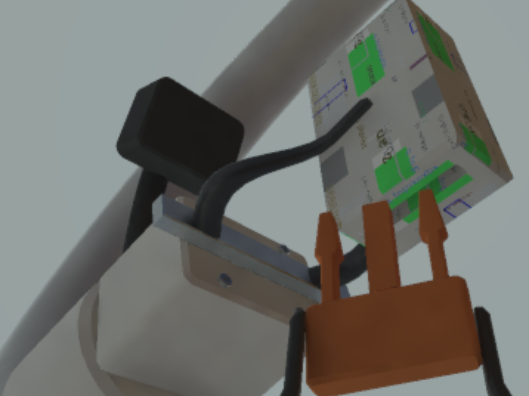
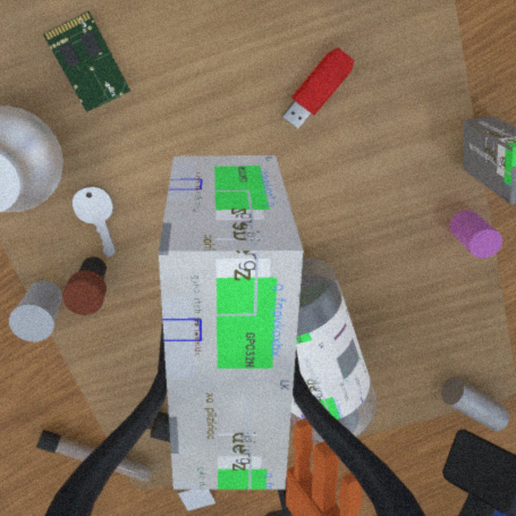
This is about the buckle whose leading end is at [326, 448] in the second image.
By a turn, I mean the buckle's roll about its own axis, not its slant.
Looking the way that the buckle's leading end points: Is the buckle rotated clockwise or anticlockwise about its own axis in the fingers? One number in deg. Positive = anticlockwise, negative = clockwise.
14

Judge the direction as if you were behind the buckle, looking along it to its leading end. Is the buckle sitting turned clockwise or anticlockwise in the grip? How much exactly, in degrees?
14 degrees anticlockwise

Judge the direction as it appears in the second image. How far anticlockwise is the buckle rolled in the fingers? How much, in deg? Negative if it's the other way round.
-14

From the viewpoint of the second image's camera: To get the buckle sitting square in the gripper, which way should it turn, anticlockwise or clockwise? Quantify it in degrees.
14 degrees anticlockwise
